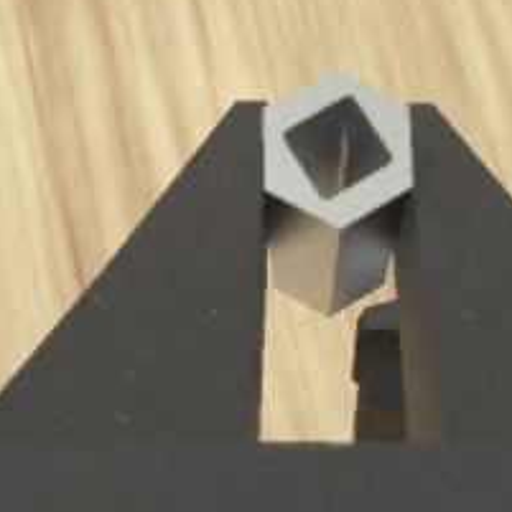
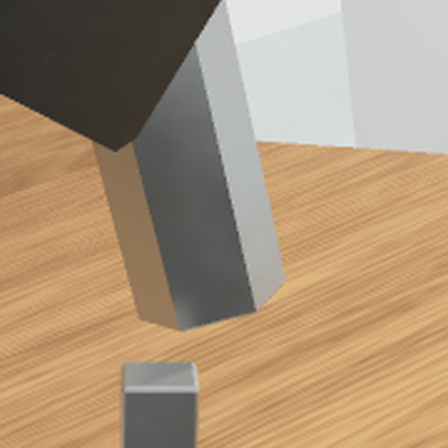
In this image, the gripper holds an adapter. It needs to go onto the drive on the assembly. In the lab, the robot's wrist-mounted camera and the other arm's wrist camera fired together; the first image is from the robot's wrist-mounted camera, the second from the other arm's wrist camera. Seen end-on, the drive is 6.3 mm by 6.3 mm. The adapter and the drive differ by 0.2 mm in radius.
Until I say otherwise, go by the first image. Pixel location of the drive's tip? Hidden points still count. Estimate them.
(451, 306)

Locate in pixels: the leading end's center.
(327, 255)

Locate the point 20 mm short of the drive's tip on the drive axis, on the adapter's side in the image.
(468, 217)

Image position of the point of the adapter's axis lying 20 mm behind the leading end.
(331, 210)

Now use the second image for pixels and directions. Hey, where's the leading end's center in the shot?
(212, 303)

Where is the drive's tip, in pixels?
(159, 373)

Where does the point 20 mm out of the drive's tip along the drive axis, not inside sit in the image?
(163, 125)

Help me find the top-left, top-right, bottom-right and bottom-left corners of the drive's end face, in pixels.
(126, 361), (191, 361), (194, 385), (126, 385)

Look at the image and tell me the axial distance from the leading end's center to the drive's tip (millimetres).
1.8

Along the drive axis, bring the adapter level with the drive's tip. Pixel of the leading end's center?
(212, 321)

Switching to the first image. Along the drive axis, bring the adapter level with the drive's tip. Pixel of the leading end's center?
(327, 263)

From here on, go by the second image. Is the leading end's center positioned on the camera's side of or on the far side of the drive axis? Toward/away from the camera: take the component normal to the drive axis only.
far side

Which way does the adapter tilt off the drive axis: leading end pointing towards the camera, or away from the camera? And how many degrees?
1.4° away

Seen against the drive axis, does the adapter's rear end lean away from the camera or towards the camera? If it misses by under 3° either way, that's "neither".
neither

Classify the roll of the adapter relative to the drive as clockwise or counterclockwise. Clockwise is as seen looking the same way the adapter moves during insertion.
counterclockwise

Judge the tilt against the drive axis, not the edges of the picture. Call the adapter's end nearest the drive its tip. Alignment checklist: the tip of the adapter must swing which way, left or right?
left

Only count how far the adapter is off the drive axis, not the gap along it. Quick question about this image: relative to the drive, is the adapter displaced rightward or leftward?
It's displaced rightward.

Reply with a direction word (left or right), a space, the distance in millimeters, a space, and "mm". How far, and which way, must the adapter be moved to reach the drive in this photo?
left 4.4 mm

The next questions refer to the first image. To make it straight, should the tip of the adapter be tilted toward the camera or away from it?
The tip should be tilted 14.5° toward the camera.

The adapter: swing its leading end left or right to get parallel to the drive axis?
right
